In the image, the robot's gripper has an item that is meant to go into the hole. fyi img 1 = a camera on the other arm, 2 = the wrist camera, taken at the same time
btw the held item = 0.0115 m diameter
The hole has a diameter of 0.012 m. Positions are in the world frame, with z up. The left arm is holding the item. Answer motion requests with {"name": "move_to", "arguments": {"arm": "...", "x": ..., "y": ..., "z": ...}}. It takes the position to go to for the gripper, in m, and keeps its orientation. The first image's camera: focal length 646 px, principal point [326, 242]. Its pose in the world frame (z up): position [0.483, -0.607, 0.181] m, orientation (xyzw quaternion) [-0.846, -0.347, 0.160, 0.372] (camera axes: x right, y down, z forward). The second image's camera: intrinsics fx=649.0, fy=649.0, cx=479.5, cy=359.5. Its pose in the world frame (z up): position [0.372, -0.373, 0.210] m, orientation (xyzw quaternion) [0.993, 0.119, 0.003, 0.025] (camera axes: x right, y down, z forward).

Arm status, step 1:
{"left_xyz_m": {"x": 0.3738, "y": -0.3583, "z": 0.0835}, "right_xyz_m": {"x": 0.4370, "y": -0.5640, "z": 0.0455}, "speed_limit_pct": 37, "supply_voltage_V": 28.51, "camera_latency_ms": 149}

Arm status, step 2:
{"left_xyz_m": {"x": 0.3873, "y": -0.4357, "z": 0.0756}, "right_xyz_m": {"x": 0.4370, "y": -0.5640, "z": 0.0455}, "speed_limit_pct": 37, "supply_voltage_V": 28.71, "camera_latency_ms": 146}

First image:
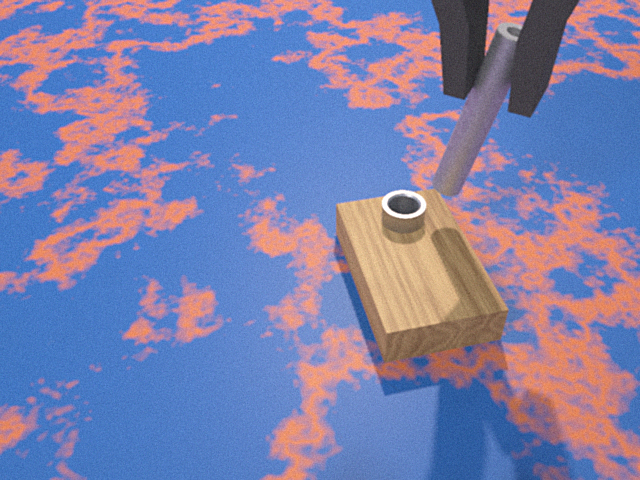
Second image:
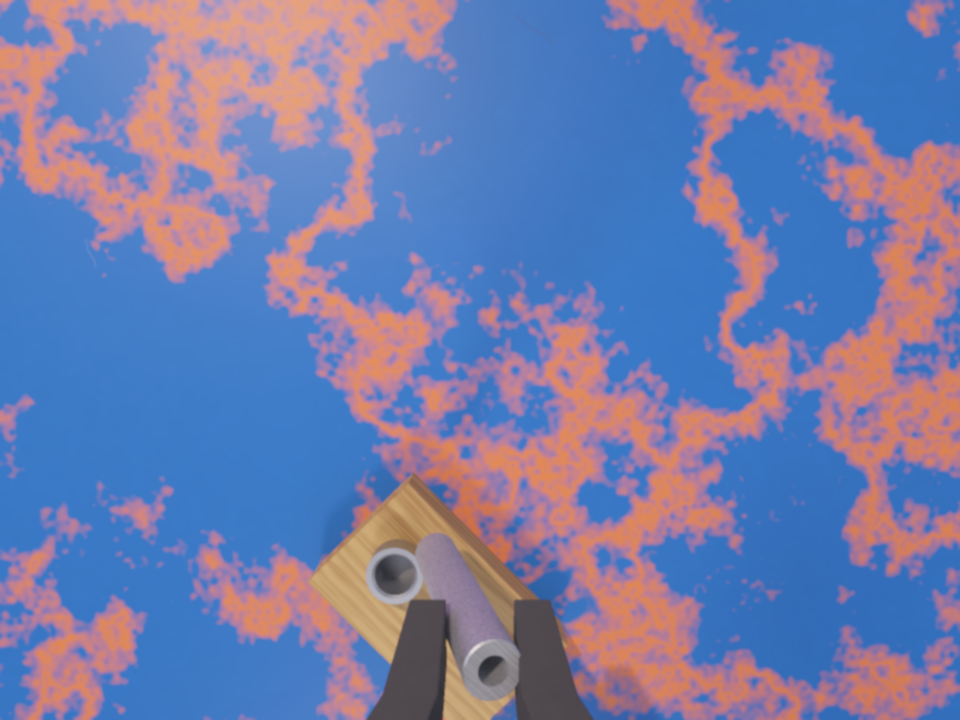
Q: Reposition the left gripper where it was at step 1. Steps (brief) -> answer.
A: Now at {"x": 0.3873, "y": -0.4357, "z": 0.0756}
Move by {"x": -0.0135, "y": 0.0774, "z": 0.0079}
x: 0.3873 - 0.0135 = 0.3738
y: -0.4357 + 0.0774 = -0.3583
z: 0.0756 + 0.0079 = 0.0835
So: {"name": "move_to", "arguments": {"arm": "left", "x": 0.3738, "y": -0.3583, "z": 0.0835}}
